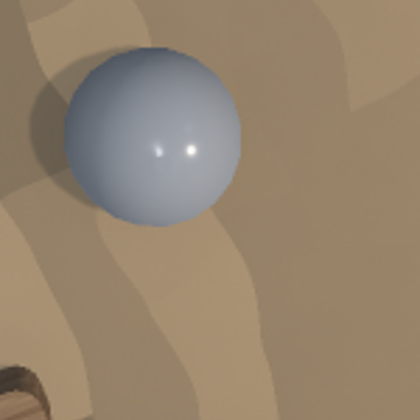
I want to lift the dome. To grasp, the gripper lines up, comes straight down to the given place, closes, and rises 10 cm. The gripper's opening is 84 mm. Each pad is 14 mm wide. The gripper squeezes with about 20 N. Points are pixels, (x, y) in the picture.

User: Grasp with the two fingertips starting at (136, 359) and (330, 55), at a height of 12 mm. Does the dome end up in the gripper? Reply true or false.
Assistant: false
